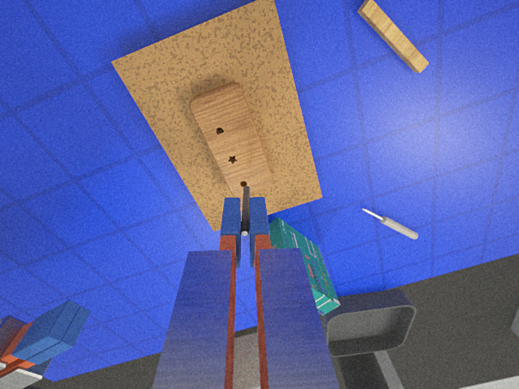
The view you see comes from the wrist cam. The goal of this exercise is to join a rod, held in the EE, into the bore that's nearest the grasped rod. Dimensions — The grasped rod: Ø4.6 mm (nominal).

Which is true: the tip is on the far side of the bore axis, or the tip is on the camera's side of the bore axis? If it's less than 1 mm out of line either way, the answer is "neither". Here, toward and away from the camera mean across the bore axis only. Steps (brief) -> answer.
Tip at (246, 188), bore at (243, 184)
Gap along the axis ≈ 15.3 mm
Pushed straight in, it lands at (246, 177)
Its miss has a component of 6.5 px towards the camera
Scale that way ≈ 1.18 px/mm
Offset = 6.5 / 1.18 = 5.5 mm
So: camera's side
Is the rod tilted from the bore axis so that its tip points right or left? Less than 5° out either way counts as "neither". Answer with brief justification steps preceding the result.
Tip at (246, 188)
30 mm back along its center line: (245, 215)
If it were straight, that would be at (247, 215)
The difference has a component of 1.9 px left
At about 1.74 px/mm, that's 1.9 / 1.74 = 1.1 mm
Its rear end leans asin(1.1 / 30) = 2° that way, so its tip points right
So: neither
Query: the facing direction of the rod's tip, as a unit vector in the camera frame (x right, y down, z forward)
[-0.03, -0.52, 0.85]
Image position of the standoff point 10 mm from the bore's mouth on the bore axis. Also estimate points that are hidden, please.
(243, 191)
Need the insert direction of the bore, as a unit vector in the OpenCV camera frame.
[-0.07, -0.52, 0.85]
